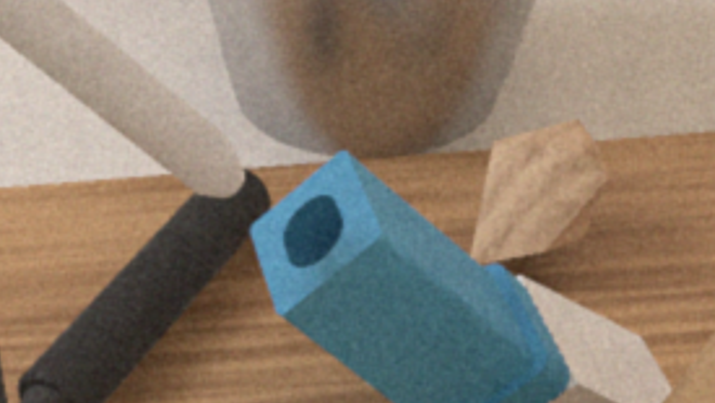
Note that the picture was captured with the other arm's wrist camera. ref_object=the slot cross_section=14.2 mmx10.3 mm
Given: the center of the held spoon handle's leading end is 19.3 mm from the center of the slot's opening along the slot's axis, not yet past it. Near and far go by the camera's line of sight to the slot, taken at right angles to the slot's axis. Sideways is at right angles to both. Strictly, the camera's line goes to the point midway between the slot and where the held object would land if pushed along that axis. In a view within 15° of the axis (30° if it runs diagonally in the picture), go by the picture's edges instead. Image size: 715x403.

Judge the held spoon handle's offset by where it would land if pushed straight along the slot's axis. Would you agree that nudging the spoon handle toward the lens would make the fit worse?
Yes
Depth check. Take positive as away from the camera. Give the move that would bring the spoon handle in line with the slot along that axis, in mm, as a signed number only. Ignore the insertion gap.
+4.9
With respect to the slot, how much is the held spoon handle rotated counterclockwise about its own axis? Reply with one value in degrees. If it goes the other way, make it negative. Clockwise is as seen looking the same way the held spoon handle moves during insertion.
+1
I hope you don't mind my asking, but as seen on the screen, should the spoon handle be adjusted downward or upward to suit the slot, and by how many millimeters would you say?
Upward, 1.6 mm
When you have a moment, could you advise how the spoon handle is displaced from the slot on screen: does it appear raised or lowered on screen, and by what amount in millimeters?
Lowered, 1.6 mm
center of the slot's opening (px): [312, 231]
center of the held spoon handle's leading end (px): [230, 179]
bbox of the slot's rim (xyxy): [283, 195, 342, 267]
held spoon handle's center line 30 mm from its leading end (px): [80, 59]
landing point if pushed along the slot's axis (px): [319, 251]
